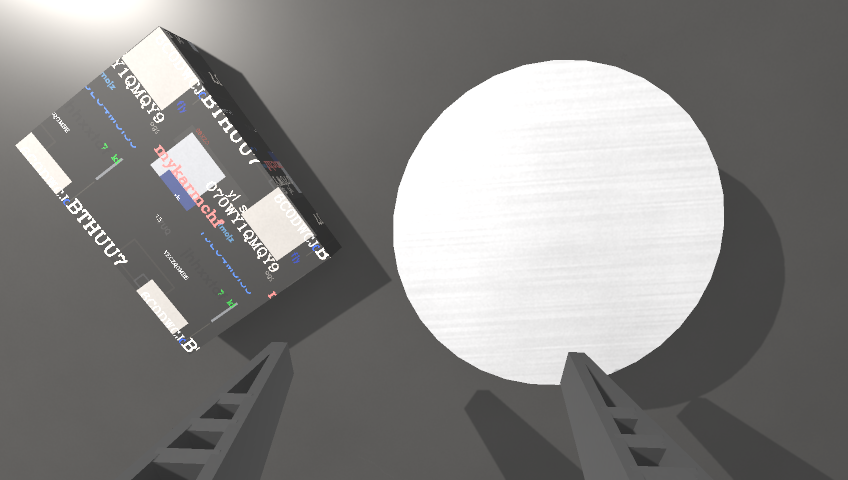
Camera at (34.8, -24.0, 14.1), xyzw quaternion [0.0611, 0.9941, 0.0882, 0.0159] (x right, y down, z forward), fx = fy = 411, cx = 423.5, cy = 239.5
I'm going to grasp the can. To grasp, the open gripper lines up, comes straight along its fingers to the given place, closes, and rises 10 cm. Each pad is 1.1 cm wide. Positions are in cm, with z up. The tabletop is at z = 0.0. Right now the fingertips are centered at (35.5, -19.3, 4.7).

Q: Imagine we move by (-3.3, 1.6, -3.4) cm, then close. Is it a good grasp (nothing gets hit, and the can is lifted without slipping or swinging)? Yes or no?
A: No
